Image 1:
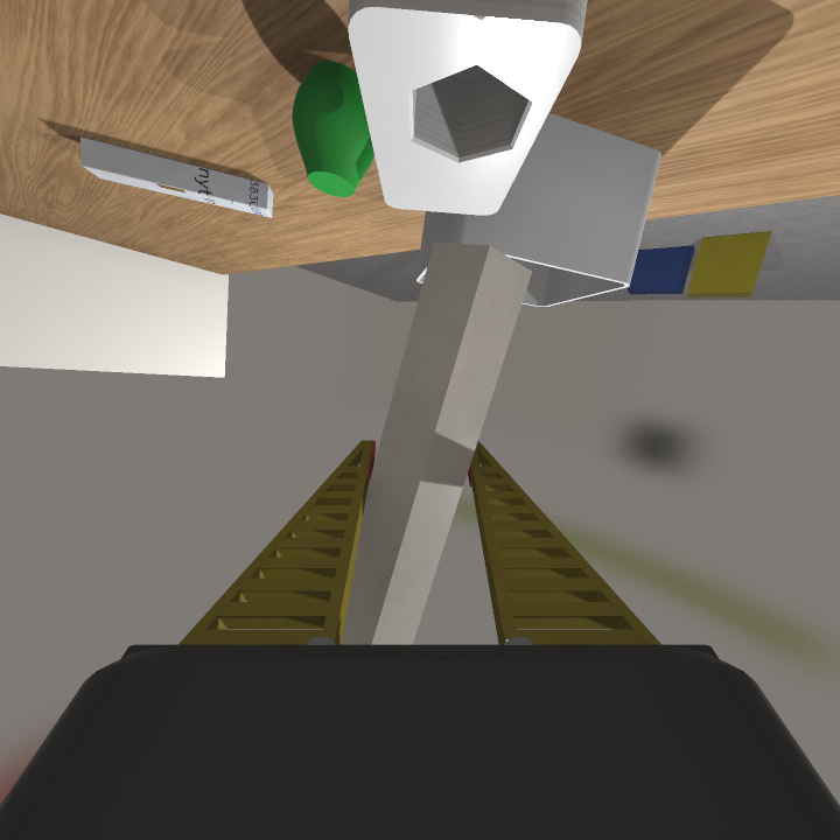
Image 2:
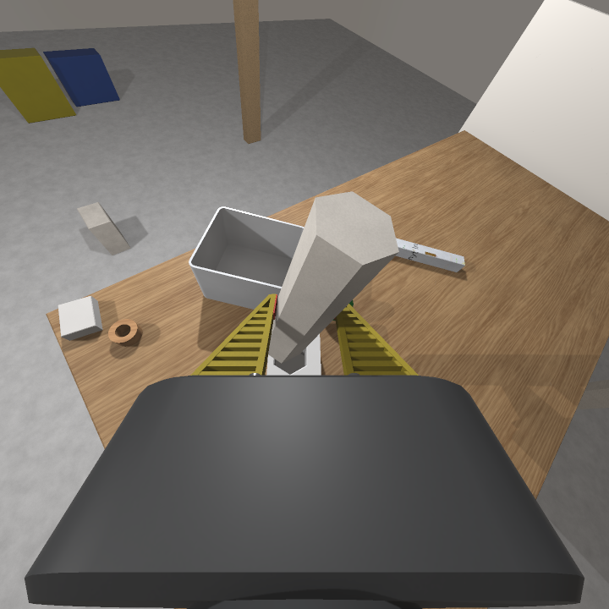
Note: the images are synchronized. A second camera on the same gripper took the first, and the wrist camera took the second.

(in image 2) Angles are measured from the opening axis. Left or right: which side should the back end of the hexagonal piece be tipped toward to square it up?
Left

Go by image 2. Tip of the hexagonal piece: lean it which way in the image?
Right

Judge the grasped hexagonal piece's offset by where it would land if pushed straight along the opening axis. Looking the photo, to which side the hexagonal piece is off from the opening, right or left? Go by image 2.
Left

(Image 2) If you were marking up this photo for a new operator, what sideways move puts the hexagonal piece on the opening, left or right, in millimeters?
Right, 8.0 mm
